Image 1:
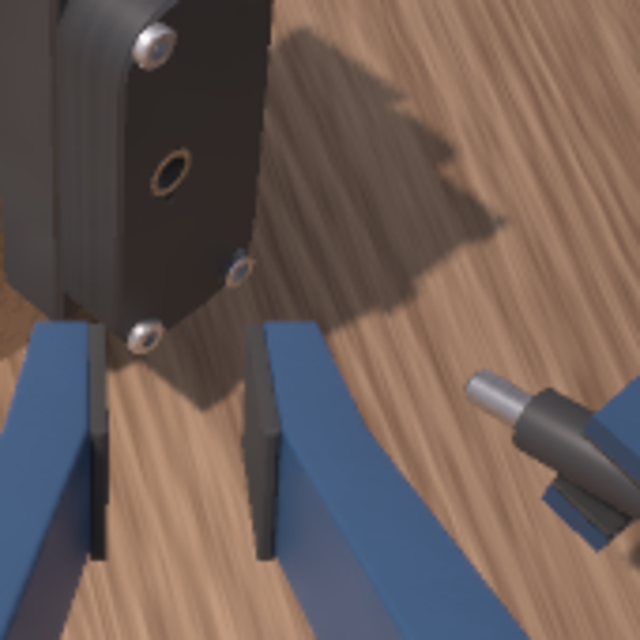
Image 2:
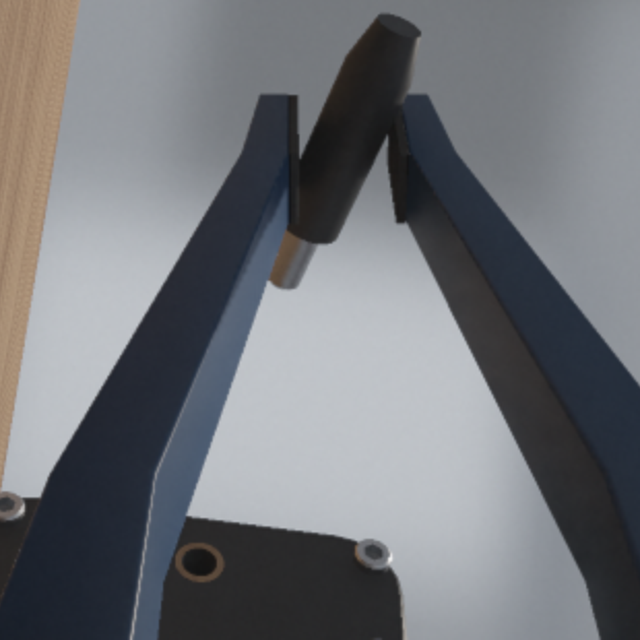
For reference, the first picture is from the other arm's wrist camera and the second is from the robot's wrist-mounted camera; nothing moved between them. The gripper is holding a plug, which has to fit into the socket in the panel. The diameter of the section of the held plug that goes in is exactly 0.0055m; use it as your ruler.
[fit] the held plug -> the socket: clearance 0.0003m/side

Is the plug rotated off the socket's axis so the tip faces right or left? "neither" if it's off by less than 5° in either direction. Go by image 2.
left
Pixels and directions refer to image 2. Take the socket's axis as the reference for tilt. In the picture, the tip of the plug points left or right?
left
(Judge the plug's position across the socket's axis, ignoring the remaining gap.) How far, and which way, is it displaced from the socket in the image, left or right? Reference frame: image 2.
3.8 mm right
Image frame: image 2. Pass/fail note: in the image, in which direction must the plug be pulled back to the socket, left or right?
Left
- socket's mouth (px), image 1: [170, 172]
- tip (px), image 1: [473, 383]
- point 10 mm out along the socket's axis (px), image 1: [216, 207]
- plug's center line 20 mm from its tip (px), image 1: [587, 449]
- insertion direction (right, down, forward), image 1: [-0.68, -0.58, 0.45]
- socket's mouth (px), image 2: [199, 562]
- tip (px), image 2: [280, 281]
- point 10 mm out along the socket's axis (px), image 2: [207, 520]
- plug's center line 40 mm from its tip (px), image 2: [387, 51]
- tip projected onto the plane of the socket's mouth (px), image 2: [221, 566]
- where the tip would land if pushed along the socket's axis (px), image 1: [173, 154]
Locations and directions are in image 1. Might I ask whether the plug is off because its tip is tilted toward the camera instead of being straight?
No
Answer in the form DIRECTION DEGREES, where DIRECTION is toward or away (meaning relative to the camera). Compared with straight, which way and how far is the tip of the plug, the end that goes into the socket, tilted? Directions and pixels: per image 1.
away 9.1
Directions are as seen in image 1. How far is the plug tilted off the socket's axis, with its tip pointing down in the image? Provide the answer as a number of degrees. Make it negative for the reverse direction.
6.4
